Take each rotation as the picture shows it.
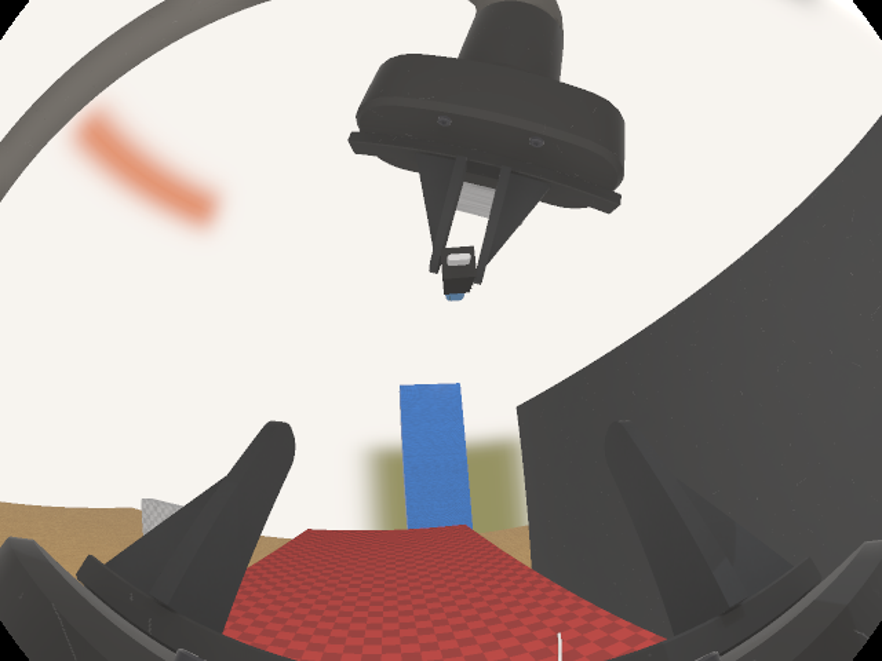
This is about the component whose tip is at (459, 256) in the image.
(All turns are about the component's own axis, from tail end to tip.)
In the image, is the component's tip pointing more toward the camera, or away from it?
toward
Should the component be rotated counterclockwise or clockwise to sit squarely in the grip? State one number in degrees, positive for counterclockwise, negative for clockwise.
-19.3
